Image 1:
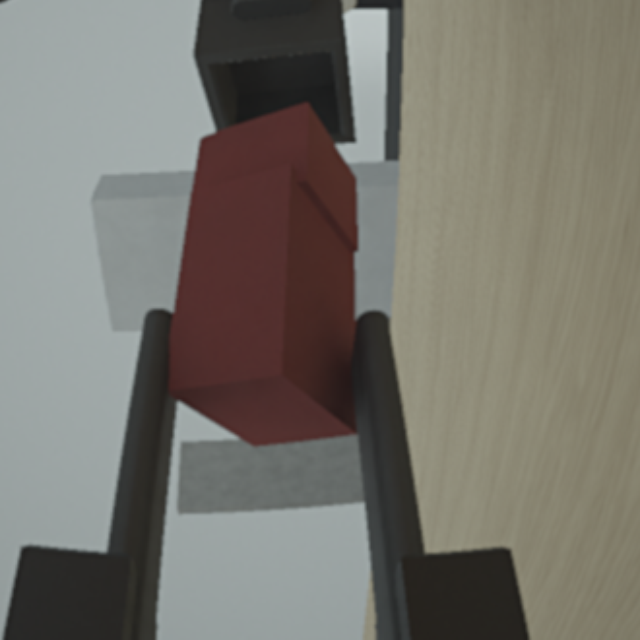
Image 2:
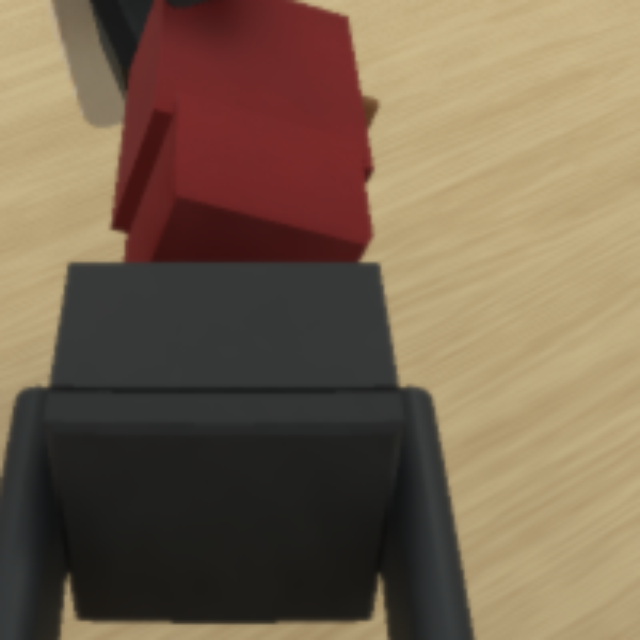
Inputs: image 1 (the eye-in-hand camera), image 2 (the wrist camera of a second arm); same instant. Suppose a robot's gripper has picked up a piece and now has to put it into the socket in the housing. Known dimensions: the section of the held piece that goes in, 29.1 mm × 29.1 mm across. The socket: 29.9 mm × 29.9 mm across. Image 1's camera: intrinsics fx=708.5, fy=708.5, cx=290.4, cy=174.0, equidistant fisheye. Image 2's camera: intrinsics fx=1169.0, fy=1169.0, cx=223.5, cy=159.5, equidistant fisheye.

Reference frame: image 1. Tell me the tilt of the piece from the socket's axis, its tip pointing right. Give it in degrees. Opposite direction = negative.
3
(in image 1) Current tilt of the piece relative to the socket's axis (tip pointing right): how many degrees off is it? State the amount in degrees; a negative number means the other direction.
3
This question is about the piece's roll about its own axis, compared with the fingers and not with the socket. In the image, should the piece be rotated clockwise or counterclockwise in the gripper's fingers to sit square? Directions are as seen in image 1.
clockwise
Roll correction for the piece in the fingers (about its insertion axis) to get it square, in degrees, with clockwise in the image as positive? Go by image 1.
28°
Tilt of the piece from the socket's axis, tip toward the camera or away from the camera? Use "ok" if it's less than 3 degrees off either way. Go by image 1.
ok
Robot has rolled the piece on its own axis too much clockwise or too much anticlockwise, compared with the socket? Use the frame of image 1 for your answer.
anticlockwise
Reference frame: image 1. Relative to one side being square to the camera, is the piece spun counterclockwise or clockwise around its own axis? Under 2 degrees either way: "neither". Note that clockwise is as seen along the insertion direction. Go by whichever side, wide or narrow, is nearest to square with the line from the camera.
Counterclockwise
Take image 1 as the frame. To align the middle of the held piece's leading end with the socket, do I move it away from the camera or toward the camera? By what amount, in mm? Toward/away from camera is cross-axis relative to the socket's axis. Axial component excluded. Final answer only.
Toward, 2 mm
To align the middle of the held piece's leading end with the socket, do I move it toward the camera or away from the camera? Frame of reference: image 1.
Toward
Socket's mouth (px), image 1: (279, 102)
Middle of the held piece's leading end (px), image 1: (280, 154)
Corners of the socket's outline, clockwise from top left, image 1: (211, 66), (331, 53), (341, 135), (234, 145)
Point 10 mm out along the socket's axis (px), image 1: (279, 130)
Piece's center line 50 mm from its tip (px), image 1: (270, 336)
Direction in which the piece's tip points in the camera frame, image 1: [0.03, -0.77, 0.63]
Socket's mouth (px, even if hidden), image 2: (224, 371)
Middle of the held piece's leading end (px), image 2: (240, 291)
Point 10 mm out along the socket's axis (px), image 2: (224, 321)
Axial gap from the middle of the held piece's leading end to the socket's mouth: 16 mm
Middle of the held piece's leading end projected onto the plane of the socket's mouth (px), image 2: (242, 370)
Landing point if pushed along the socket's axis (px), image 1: (280, 109)
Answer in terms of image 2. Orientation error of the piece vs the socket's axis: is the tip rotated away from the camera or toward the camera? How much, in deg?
Away, 3 degrees
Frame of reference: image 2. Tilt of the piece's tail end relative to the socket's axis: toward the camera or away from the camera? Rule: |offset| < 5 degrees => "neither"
neither
